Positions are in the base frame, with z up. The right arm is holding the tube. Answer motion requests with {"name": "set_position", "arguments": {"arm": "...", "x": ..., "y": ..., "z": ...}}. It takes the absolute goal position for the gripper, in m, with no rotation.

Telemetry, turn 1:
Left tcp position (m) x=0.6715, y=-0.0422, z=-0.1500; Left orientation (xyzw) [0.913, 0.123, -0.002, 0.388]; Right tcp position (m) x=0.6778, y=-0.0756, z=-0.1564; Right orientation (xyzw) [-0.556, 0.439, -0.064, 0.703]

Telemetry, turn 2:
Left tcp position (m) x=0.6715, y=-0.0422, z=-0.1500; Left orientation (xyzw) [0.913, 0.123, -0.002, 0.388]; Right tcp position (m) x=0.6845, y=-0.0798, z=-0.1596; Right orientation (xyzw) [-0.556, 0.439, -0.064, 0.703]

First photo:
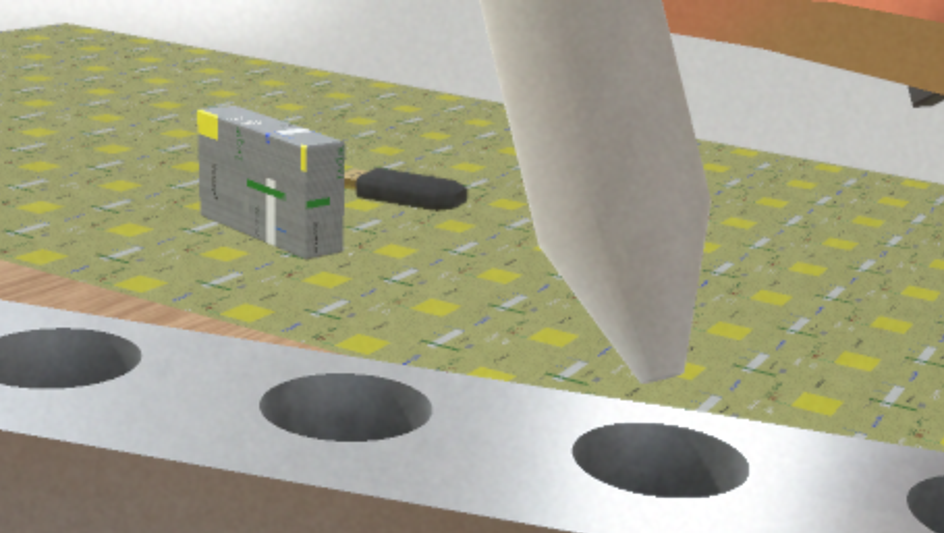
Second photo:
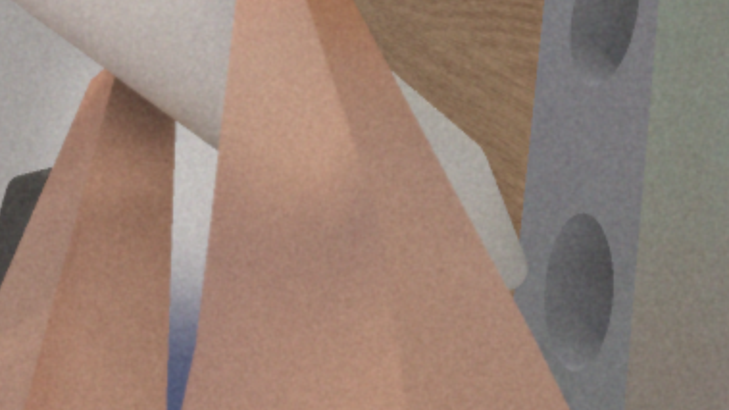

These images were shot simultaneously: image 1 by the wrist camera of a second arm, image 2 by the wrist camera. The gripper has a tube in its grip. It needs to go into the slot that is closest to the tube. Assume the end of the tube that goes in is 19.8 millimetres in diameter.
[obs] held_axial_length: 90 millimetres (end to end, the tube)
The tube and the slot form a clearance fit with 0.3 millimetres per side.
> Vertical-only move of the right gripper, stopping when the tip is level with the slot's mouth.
{"name": "set_position", "arguments": {"arm": "right", "x": 0.6845, "y": -0.0798, "z": -0.1690}}
